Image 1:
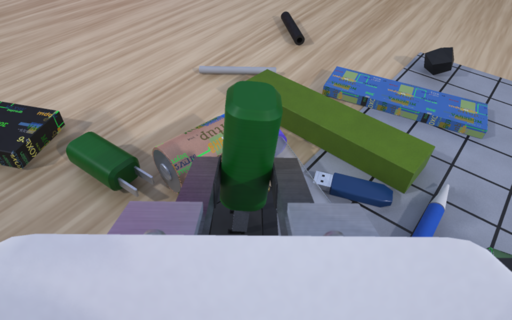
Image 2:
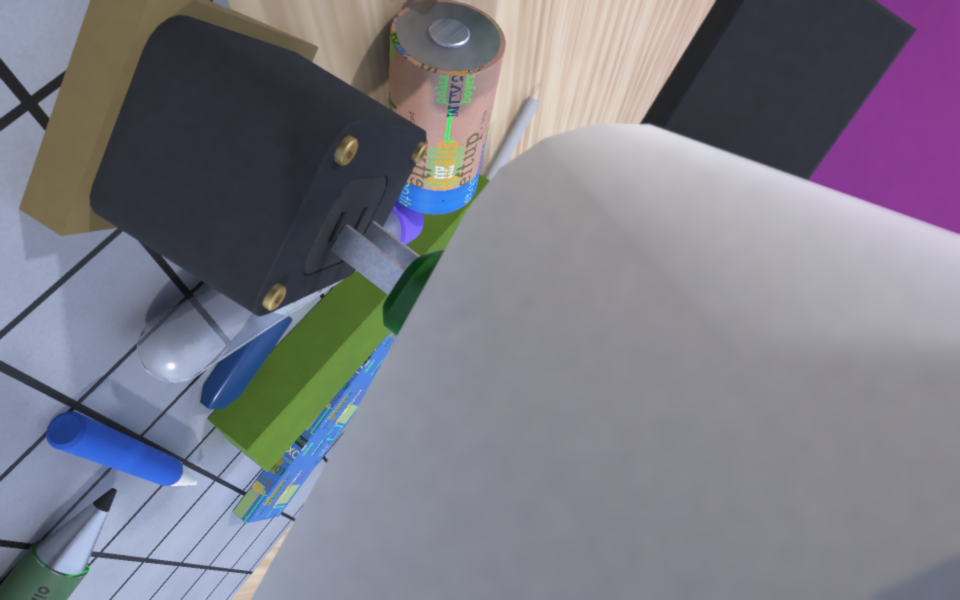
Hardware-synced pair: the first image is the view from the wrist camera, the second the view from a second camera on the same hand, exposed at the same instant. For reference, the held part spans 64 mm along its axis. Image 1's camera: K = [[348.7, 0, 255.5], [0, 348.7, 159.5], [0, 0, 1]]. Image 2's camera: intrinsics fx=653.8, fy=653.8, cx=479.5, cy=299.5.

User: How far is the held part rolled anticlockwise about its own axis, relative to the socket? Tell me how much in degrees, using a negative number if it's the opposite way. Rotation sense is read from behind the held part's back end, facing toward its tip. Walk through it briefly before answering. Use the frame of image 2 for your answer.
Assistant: Across its tip, its midline runs from (344,245) to (359,222)
Matched to the socket, that would run from (344,245) to (359,221)
So it's rolled about 1° anticlockwise
Answer: 1
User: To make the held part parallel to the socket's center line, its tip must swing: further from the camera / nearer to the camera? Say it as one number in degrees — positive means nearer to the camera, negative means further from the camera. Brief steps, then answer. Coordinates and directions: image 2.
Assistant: Tip at (352,233)
10 mm back along its center line: (387,261)
If it were straight, that would be at (391,257)
The difference has a component of 0.6 px nearer to the camera
At about 0.95 px/mm, that's 0.6 / 0.95 = 0.6 mm
Its back end leans asin(0.6 / 10) = 3° that way, so its tip points further from the camera
Answer: 3
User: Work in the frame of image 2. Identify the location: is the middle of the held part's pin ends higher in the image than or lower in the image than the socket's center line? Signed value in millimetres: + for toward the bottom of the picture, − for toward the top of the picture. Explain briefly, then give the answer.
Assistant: Tip at (352,233), socket at (348,224)
Gap along the axis ≈ 1.9 mm
Pushed straight in, it lands at (344,229)
Its miss has a component of 6.4 px toward the bottom of the picture
Scale that way ≈ 4.62 px/mm
Offset = 6.4 / 4.62 = 1.4 mm
Answer: 1.4
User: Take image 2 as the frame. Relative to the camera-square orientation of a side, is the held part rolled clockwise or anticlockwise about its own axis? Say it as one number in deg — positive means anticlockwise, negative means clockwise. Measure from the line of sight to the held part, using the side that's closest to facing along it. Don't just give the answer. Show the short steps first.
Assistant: Across its tip, its midline runs from (344,245) to (359,222)
Square to the camera, that would run from (343,245) to (361,222)
So it's rolled about 20° anticlockwise
Answer: 20
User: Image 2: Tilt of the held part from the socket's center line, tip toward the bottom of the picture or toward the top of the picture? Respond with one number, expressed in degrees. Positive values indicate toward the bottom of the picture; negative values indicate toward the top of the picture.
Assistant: -6
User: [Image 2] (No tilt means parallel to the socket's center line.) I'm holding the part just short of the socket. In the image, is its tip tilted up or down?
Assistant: Up
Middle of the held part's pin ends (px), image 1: (239,219)
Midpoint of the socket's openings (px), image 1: (237,221)
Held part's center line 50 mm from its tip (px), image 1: (250,128)
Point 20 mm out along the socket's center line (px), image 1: (237,187)
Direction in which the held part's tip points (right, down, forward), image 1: [-0.11, 0.76, 0.64]
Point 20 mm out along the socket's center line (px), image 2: (426,272)
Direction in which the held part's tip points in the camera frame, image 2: [-0.79, -0.60, 0.12]
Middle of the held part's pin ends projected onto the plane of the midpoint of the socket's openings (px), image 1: (239,222)
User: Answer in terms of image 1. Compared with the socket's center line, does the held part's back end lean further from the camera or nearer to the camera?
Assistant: Nearer
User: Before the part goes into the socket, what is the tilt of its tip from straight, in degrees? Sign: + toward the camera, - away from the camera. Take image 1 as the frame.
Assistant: -5°
